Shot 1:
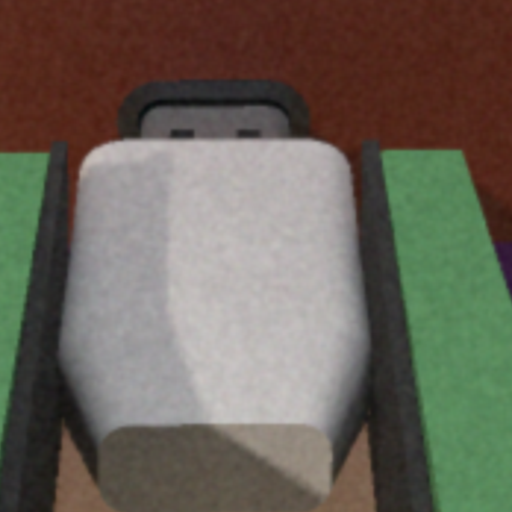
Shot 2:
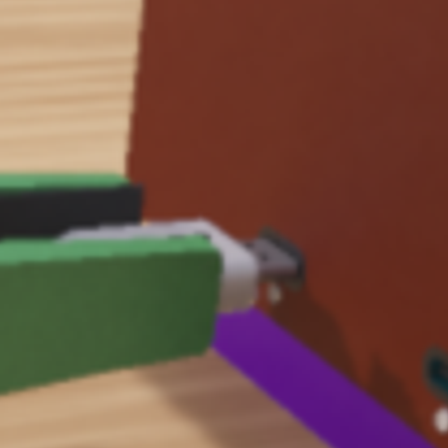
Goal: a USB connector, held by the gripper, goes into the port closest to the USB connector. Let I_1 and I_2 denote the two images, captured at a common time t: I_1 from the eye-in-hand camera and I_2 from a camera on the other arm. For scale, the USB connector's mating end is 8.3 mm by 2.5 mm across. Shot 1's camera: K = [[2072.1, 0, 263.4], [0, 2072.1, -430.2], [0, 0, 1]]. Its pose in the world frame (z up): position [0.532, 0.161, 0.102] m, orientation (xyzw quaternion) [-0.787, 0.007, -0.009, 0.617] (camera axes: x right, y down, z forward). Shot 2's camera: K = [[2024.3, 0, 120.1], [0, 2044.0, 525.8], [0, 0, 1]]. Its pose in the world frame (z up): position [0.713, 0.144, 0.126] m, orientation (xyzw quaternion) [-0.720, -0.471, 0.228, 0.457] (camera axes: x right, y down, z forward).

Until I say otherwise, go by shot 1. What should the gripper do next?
It's lined up and straight, so guide it straight in.
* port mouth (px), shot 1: (213, 121)
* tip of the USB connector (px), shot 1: (215, 124)
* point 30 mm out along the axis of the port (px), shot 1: (213, 472)
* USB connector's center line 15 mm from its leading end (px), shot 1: (215, 276)
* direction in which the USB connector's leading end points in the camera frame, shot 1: [-0.02, -0.24, 0.97]
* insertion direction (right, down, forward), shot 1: [-0.02, -0.24, 0.97]
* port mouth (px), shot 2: (281, 258)
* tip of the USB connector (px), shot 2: (280, 259)
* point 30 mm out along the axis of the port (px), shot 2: (44, 281)
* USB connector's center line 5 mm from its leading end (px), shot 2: (242, 263)
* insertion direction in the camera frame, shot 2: [0.89, -0.14, 0.44]
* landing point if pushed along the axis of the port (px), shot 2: (281, 259)
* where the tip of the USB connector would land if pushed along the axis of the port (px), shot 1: (215, 123)
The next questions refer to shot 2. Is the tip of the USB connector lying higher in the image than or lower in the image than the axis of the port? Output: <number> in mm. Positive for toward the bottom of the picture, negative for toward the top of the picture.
+0.1
